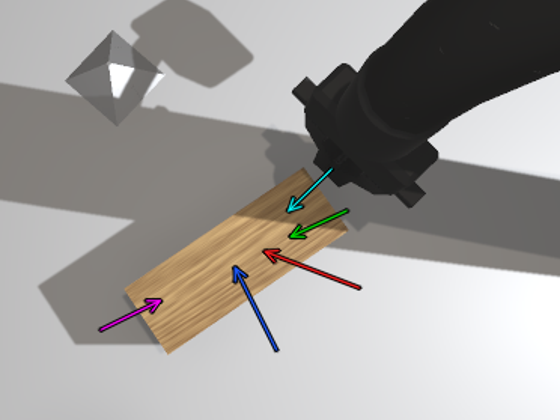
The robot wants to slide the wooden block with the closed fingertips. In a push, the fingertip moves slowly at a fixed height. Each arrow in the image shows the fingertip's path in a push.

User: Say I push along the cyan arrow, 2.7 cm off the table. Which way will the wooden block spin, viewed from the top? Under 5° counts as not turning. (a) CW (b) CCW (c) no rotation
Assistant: c
